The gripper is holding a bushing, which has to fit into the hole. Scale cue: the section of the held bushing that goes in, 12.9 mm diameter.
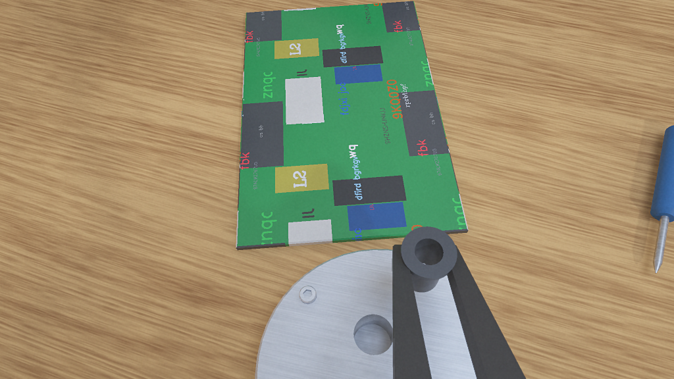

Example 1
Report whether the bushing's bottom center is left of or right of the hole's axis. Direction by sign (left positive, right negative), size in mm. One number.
-9.9
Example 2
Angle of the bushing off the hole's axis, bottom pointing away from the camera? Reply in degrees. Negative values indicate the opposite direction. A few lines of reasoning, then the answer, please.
If it were straight, the bushing would be seen about 22° from end-on
It's seen about 22° from end-on
Its back end leans 22 - 22 = 0°
=> 0
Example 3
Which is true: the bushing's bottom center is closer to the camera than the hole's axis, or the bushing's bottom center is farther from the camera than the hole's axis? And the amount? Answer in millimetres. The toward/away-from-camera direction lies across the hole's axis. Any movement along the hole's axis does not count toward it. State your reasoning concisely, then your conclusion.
Bottom at (420, 274), hole at (373, 334)
Gap along the axis ≈ 17.2 mm
Pushed straight in, it lands at (414, 290)
Its miss has a component of 54.9 px farther from the camera
Scale that way ≈ 2.62 px/mm
Offset = 54.9 / 2.62 = 21.0 mm
=> 21.0 mm farther
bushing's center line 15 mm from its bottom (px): (426, 258)
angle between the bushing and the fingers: 60°
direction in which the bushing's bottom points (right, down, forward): [0.03, 0.50, 0.86]
